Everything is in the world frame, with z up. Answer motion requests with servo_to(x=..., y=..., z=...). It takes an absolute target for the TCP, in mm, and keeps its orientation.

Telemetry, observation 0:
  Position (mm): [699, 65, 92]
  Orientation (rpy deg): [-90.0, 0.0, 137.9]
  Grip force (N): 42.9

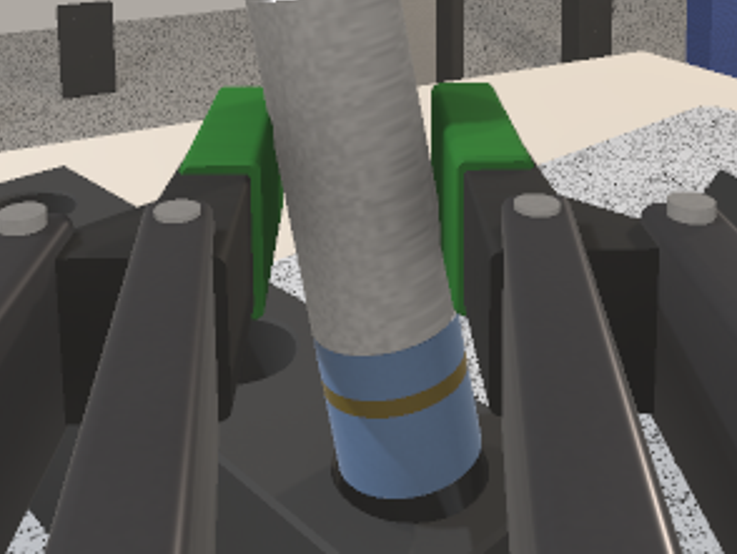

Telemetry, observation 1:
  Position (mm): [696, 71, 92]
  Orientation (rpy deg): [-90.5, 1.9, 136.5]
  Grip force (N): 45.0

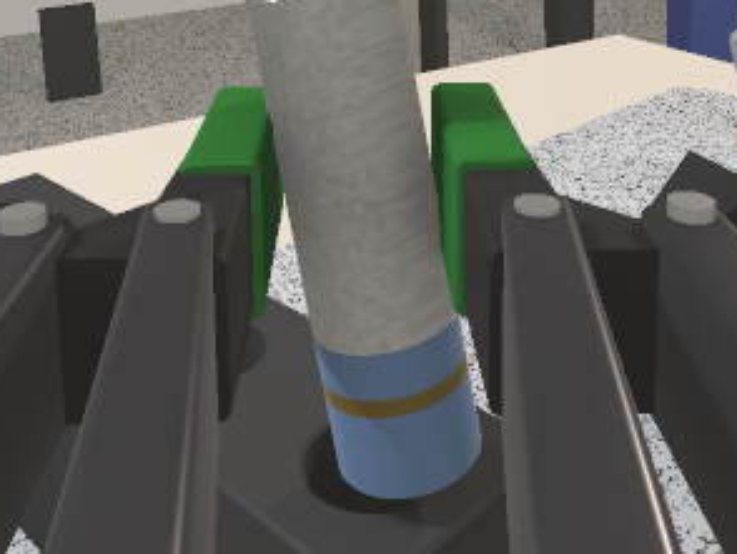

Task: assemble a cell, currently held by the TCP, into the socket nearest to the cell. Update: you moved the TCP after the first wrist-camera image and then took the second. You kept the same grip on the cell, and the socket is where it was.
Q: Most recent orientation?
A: [-90.5, 1.9, 136.5]
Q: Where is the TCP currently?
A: [696, 71, 92]
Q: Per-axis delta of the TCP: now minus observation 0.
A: [-3, 6, 0]
